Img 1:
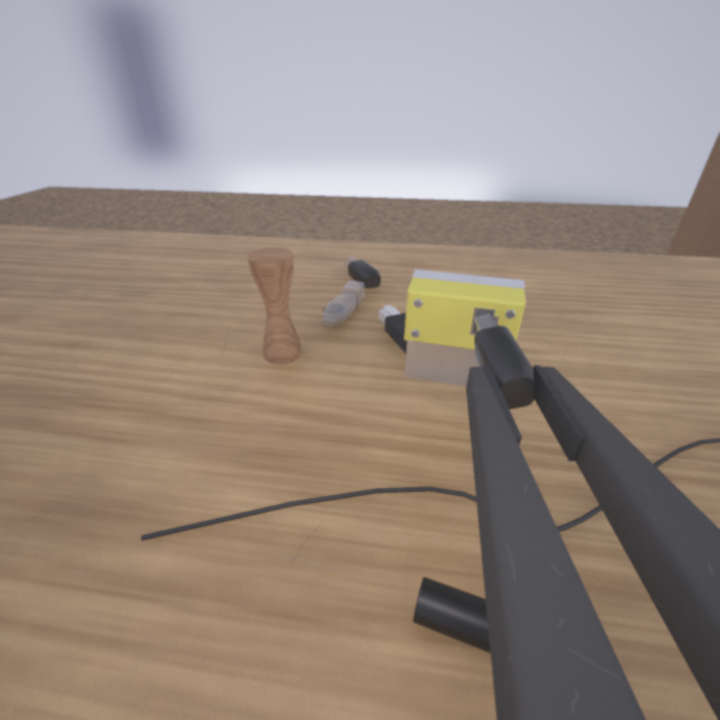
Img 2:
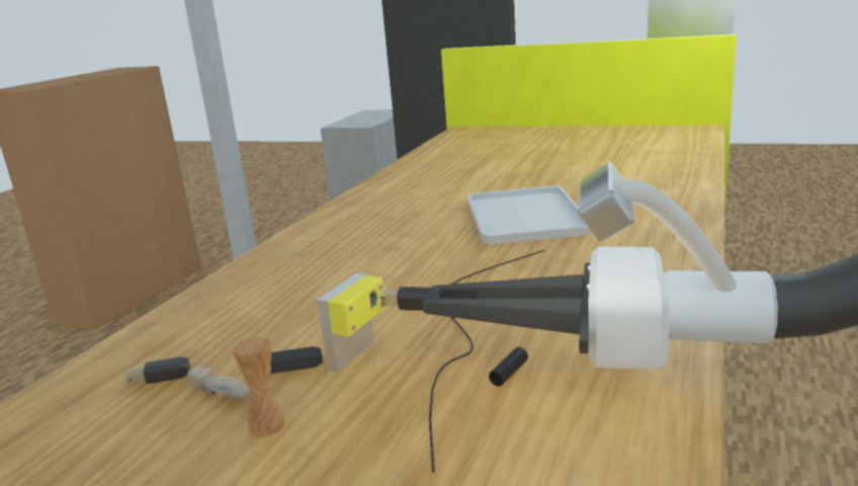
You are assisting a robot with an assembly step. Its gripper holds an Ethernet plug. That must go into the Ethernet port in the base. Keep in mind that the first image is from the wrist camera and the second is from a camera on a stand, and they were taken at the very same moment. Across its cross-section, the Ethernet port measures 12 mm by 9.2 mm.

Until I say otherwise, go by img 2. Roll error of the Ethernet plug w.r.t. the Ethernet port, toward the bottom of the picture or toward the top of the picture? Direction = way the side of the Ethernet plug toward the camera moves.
Down
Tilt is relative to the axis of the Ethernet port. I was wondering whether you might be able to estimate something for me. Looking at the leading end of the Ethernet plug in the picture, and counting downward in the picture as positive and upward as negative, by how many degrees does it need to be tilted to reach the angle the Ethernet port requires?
-8°
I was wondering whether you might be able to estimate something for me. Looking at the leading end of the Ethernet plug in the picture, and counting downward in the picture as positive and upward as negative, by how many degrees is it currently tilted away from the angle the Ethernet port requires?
+8°
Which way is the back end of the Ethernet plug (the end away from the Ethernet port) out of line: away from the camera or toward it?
Away from the camera
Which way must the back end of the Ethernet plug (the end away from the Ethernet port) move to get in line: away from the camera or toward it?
Toward it
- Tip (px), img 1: [483, 326]
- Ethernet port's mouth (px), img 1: [482, 322]
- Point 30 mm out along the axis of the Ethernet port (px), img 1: [480, 356]
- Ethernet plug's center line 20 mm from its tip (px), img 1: [495, 350]
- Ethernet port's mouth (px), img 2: [372, 299]
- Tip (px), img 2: [381, 297]
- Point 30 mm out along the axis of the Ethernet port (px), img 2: [405, 304]
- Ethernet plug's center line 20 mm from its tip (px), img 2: [405, 298]
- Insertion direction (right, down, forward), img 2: [-0.87, -0.10, 0.48]
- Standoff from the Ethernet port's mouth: 8 mm
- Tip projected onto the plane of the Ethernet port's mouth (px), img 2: [372, 296]
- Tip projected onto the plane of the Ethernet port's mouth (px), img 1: [483, 318]
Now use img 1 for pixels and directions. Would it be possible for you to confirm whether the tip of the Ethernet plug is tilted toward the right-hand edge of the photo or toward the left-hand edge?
It is tilted toward the left-hand edge.
